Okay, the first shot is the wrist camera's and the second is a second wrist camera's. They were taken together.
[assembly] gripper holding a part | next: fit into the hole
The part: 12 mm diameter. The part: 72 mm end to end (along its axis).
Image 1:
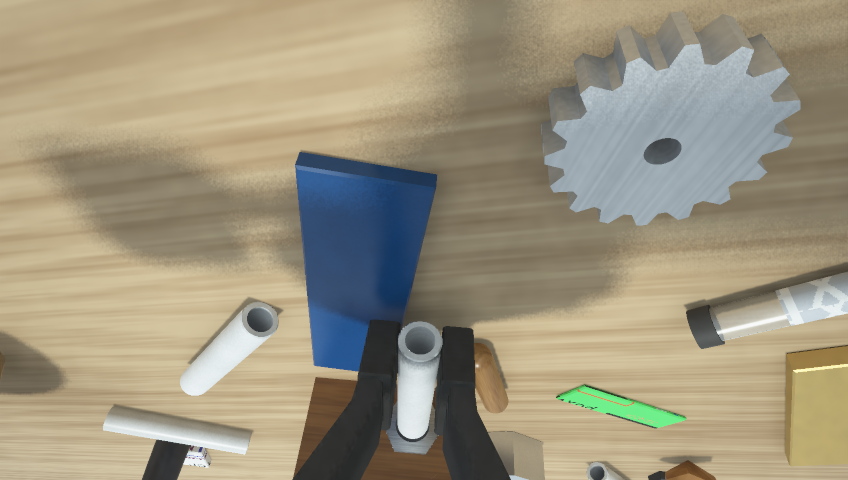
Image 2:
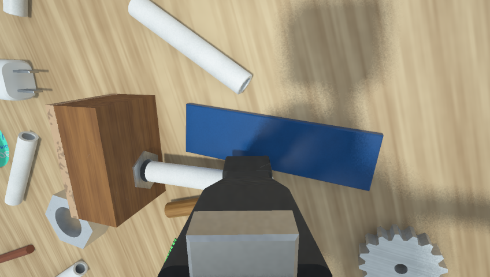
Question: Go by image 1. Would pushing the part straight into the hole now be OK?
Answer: Yes. It's lined up and straight, so guide it straight in.
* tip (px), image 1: [413, 422]
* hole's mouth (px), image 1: [412, 424]
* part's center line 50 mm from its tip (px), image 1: [417, 372]
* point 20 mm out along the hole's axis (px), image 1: [414, 407]
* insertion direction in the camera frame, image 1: [-0.05, 0.60, 0.80]
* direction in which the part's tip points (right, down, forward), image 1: [-0.05, 0.60, 0.80]
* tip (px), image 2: [151, 171]
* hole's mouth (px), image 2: [147, 170]
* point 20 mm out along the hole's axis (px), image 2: [177, 174]
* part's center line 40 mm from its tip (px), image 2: [213, 179]
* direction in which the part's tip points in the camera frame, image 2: [-0.95, -0.08, 0.32]
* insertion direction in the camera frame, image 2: [-0.95, -0.09, 0.31]
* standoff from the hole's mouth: 3.0 mm
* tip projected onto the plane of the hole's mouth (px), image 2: [147, 170]
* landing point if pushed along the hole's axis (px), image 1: [412, 425]
